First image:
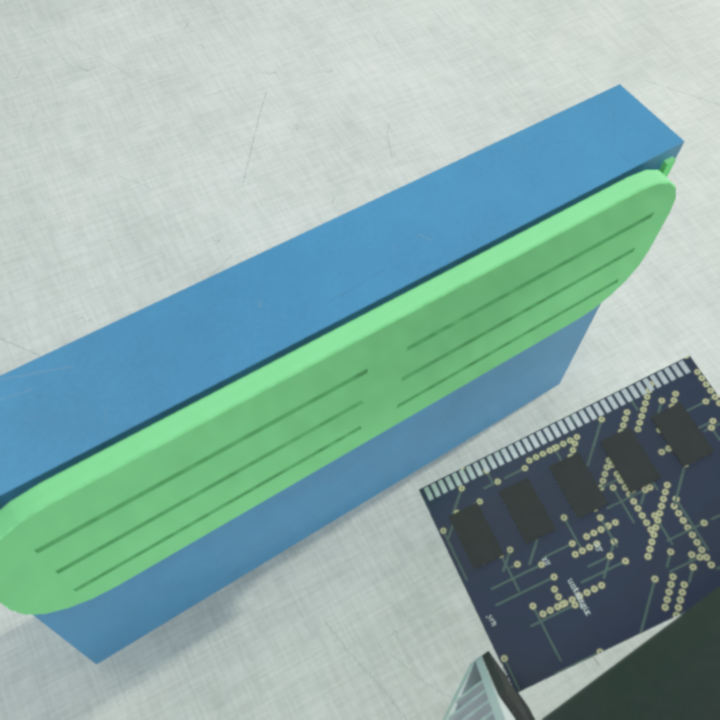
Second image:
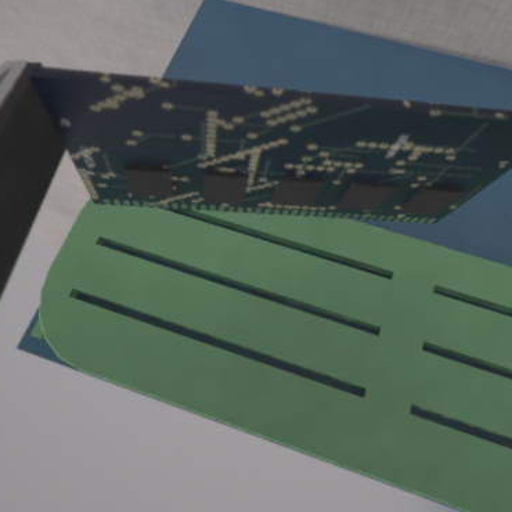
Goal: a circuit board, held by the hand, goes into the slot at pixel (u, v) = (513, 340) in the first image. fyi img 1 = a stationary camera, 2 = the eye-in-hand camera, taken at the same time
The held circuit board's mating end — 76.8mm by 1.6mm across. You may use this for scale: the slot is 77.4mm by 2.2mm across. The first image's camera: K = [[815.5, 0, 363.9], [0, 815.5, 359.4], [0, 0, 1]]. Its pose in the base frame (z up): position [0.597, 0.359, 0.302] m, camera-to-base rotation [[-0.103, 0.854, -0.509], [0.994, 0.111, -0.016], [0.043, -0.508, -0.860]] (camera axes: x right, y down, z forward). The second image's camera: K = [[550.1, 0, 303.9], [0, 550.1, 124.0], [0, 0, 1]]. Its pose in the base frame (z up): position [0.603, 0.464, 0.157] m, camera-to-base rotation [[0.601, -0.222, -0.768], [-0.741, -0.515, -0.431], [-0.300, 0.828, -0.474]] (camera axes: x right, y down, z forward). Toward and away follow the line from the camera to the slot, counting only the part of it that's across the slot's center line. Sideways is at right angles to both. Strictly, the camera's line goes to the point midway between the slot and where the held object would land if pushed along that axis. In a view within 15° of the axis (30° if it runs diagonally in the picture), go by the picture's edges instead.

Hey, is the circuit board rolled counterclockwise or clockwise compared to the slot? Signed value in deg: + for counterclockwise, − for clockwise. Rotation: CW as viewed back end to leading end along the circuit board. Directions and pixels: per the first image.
+17
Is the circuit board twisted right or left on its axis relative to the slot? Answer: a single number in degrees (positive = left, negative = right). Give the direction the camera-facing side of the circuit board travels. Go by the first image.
+17
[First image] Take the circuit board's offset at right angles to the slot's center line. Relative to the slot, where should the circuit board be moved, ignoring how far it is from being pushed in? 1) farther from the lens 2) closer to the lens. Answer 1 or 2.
1
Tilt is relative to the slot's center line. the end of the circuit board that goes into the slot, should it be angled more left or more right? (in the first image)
left
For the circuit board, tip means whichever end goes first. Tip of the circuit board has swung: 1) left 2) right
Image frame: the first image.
2
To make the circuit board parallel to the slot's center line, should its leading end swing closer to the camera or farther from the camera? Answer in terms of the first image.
closer
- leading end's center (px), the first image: x=553, y=423
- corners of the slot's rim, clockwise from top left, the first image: x=400, y=402, x=616, y=279, x=614, y=284, x=400, y=406
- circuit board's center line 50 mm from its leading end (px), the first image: x=660, y=607
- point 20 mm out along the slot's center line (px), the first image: x=560, y=395
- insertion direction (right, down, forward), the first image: [-0.55, -0.73, 0.41]
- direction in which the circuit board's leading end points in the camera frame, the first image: [-0.38, -0.80, 0.46]
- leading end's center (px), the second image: x=273, y=211
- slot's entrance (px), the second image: x=252, y=232
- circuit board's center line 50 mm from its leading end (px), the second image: x=316, y=107
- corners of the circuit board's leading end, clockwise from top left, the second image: x=104, y=197, x=428, y=217, x=429, y=223, x=102, y=204
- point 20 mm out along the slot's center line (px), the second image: x=245, y=205
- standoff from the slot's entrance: 25.7 mm
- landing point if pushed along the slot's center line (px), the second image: x=278, y=246
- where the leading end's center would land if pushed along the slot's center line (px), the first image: x=491, y=350
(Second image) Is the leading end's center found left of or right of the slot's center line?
right
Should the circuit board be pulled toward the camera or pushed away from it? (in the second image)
pushed
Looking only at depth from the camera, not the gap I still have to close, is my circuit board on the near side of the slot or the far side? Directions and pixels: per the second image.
It's on the near side.
